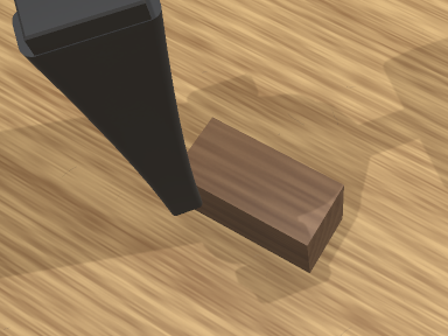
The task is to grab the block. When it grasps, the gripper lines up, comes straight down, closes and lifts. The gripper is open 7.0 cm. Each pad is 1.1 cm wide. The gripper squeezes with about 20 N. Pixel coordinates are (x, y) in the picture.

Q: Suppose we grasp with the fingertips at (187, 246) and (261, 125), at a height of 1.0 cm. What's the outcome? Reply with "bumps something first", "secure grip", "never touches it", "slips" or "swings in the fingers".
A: secure grip
